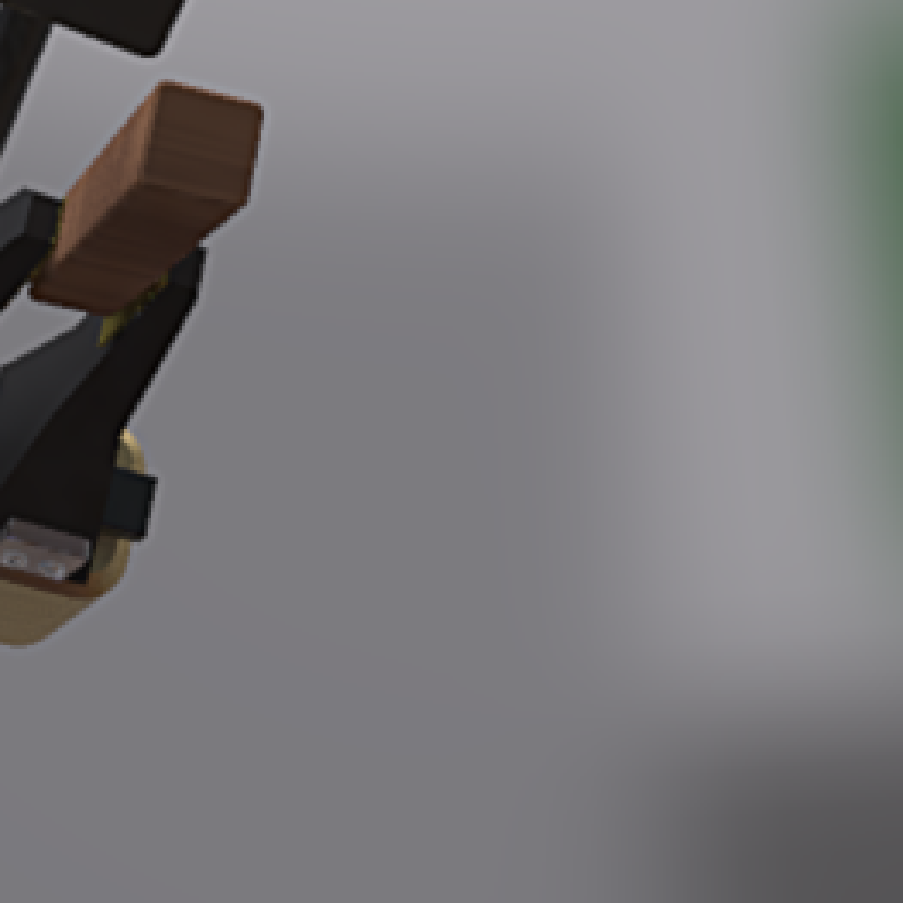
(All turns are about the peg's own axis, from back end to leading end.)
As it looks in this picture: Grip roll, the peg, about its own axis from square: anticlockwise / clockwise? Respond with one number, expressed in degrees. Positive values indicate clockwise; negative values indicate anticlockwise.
-4

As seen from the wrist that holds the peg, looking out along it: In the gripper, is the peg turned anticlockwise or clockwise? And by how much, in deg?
Clockwise, 4 degrees
